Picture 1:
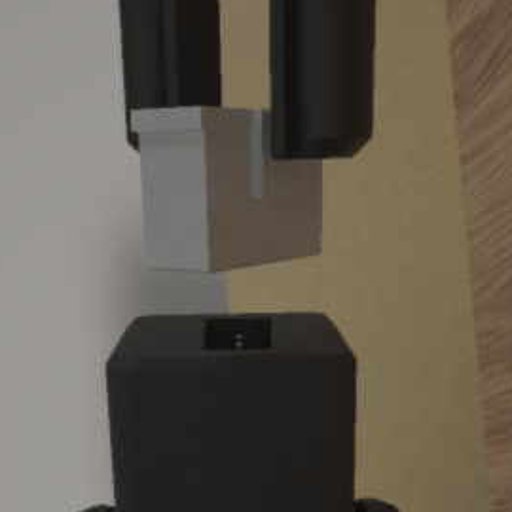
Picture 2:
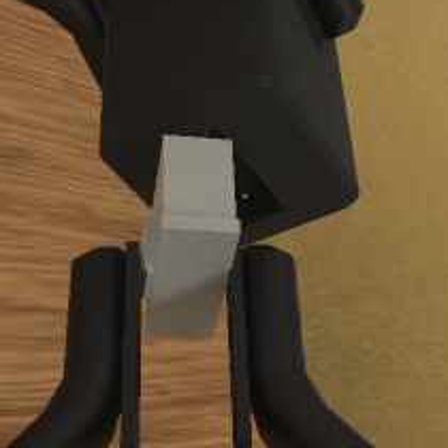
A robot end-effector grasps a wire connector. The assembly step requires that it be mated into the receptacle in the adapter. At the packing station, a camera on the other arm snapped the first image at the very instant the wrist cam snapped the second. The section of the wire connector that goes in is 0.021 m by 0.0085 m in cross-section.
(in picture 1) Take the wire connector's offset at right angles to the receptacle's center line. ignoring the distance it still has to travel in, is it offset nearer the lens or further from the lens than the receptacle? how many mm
nearer the lens, 11 mm
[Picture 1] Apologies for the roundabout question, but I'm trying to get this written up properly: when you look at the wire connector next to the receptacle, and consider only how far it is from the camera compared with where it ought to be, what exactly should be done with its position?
Move it farther from the camera
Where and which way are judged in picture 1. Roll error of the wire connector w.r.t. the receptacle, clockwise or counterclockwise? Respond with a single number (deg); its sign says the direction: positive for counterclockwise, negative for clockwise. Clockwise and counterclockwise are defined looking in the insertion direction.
-38
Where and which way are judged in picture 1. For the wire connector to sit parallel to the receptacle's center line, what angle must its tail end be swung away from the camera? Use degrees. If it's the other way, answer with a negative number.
0
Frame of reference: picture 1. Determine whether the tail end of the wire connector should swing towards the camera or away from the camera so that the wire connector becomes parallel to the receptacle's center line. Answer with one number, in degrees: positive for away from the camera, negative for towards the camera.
0
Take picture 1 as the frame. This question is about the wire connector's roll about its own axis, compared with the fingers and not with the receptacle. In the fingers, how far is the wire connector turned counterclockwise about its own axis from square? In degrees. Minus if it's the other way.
-7
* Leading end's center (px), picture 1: [238, 261]
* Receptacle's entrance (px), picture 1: [239, 332]
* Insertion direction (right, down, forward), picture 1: [0.01, 0.95, 0.32]
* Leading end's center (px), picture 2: [187, 190]
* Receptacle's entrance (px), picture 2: [225, 181]
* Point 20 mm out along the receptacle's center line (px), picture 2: [231, 294]
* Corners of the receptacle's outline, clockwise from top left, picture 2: [159, 148], [215, 125], [286, 210], [234, 230]
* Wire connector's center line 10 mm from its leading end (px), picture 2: [188, 251]
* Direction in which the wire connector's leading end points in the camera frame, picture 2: [-0.05, -0.77, 0.64]
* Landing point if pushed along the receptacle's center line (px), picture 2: [186, 136]
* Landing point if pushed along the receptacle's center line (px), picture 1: [240, 350]
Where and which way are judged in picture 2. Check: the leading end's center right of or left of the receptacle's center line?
Left
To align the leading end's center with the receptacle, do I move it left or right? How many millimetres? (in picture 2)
5 mm right
